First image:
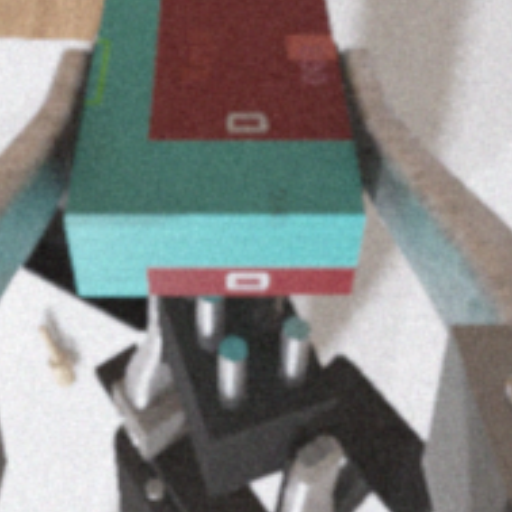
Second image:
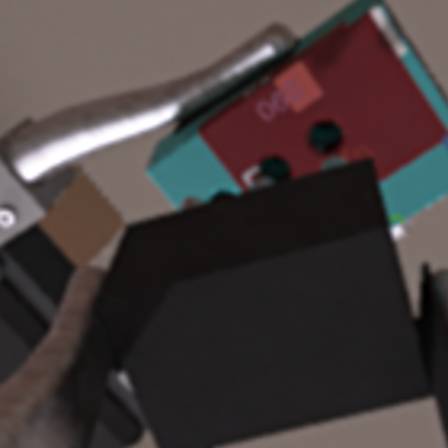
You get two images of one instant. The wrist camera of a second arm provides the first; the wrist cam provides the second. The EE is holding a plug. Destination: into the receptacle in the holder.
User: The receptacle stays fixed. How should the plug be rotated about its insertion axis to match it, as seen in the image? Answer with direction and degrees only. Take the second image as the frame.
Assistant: counterclockwise 19 degrees

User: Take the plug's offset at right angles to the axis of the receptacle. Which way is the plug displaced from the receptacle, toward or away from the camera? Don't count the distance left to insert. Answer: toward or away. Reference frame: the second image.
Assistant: toward

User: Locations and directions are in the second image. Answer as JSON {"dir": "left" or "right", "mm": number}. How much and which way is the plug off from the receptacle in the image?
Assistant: {"dir": "left", "mm": 3.1}

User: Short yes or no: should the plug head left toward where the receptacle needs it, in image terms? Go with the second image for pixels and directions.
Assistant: No

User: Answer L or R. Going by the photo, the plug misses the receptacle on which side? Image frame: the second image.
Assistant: L

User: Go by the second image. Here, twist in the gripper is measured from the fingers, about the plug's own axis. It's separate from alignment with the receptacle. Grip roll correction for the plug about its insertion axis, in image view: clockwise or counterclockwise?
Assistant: clockwise

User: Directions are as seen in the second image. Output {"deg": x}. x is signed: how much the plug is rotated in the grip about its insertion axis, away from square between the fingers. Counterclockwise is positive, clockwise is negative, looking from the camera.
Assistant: {"deg": 17}

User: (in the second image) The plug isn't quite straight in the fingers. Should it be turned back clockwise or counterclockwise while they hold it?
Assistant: It should be turned back clockwise, 17 degrees.
